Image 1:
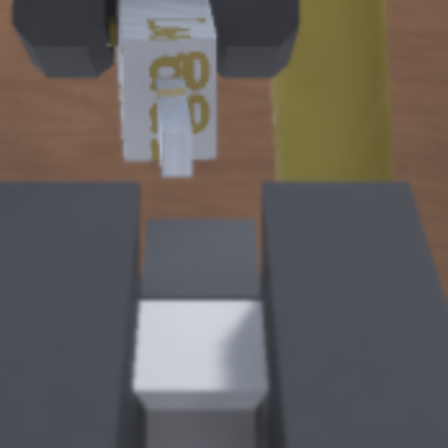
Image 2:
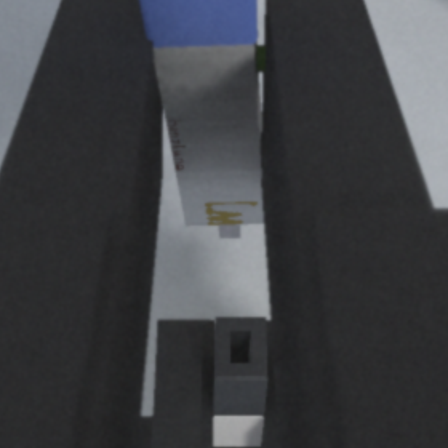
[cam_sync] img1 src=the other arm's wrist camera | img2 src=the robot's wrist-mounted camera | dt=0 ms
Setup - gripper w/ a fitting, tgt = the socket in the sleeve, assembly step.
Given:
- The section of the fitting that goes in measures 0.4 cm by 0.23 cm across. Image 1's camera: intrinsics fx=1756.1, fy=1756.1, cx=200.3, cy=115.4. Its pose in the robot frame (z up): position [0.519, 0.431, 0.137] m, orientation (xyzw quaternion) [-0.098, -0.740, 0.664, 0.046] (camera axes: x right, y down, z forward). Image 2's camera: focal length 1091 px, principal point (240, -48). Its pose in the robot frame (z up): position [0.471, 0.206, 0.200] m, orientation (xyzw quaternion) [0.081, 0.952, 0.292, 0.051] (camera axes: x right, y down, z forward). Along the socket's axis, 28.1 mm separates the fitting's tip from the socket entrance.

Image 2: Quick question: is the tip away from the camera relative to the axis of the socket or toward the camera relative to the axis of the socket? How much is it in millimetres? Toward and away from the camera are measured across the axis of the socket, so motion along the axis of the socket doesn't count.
1.7 mm away
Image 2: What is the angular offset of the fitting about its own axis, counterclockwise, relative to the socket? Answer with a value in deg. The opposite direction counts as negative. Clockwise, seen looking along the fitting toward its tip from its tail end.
0
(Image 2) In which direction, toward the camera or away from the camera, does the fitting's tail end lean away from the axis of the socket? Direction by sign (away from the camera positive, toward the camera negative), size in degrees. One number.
-5
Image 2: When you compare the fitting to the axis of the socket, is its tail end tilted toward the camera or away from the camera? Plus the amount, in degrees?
5° toward
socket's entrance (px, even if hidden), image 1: (200, 278)
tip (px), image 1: (177, 154)
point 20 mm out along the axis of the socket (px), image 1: (200, 168)
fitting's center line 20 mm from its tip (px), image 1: (164, 62)
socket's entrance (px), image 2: (240, 346)
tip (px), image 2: (230, 222)
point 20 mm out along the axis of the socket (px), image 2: (245, 272)
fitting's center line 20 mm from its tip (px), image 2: (219, 131)
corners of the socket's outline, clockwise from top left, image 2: (230, 330), (250, 330), (251, 363), (230, 363)
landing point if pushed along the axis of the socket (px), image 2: (226, 333)
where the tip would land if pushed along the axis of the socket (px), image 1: (171, 304)
